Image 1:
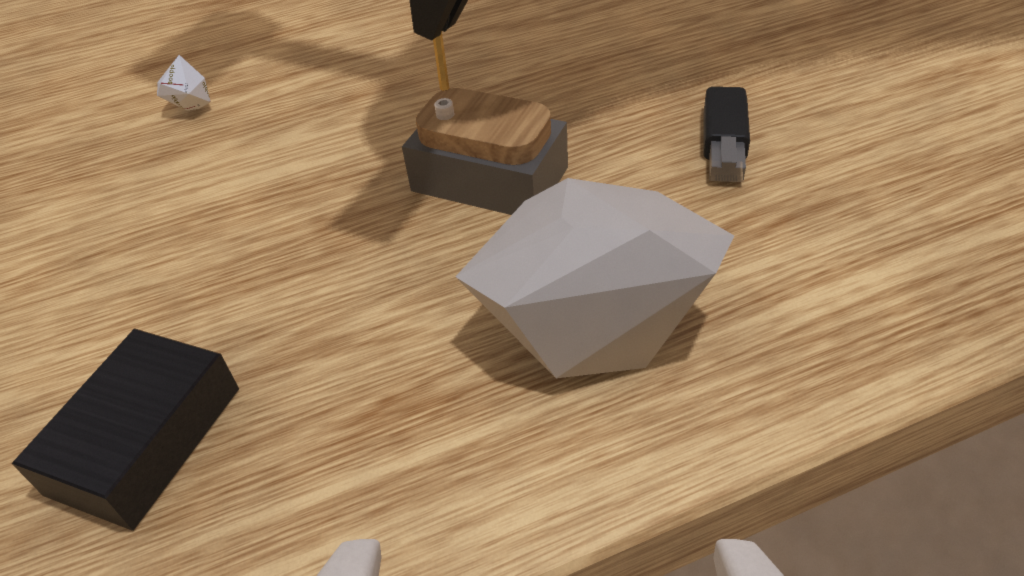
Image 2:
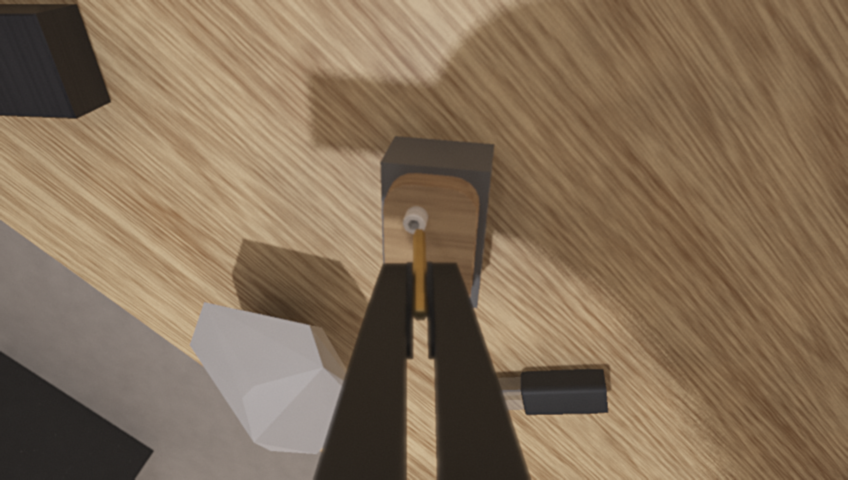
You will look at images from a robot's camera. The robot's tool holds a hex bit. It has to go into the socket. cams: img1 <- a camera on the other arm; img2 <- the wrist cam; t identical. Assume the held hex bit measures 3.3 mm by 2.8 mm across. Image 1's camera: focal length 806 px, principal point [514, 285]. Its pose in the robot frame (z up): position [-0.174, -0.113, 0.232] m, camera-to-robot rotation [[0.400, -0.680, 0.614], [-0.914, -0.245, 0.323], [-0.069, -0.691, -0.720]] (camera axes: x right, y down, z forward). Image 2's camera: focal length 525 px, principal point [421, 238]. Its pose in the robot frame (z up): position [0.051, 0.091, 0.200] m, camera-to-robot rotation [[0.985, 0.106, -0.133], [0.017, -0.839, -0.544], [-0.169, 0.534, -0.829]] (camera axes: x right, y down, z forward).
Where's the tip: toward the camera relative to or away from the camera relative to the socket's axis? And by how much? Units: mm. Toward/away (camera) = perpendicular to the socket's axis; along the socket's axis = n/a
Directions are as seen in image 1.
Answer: away, 2 mm
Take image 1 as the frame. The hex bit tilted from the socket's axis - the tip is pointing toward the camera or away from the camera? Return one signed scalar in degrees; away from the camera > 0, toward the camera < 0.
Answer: -11
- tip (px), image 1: [444, 89]
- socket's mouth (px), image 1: [443, 102]
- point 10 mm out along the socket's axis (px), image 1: [439, 77]
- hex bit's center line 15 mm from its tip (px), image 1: [438, 46]
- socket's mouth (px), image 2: [413, 225]
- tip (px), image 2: [419, 233]
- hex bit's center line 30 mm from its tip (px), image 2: [419, 295]
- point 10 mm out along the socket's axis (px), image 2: [407, 244]
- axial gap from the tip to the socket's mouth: 4 mm
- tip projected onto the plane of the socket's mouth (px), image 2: [421, 225]
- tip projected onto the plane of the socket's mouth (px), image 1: [446, 99]
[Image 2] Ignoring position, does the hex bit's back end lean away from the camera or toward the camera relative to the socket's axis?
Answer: toward
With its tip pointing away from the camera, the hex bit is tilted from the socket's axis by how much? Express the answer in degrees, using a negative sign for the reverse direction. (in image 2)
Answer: 8
